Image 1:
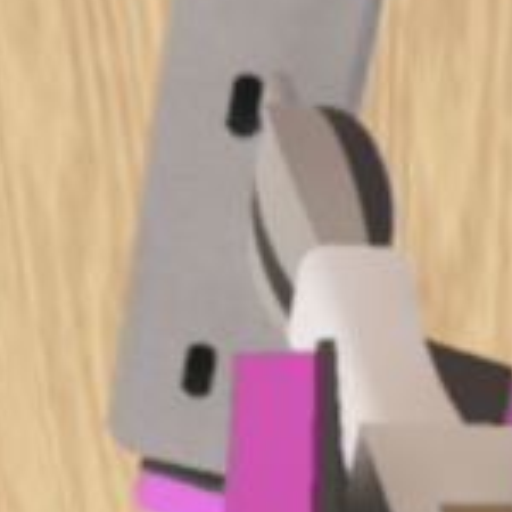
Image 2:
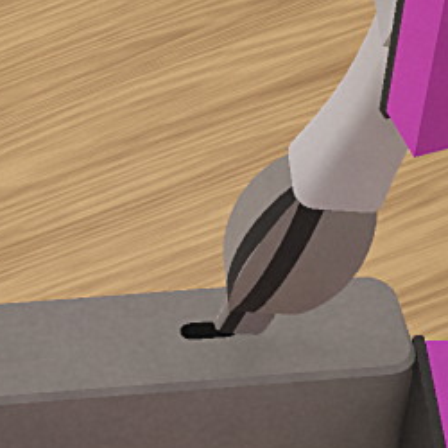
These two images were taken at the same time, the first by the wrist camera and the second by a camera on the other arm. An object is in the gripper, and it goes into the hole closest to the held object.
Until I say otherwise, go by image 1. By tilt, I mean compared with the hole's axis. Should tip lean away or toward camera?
toward
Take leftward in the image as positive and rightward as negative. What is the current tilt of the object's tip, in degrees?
17°
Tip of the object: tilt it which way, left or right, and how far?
17° to the right
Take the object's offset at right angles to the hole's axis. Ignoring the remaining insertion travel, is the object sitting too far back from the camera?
No.
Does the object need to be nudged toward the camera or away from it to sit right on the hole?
Away from it
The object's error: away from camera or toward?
Toward the camera.
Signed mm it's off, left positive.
-1.6 mm
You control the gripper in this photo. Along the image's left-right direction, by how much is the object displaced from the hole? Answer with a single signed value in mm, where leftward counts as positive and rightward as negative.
-1.6 mm
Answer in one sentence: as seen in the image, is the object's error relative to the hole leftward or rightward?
Its error is rightward.
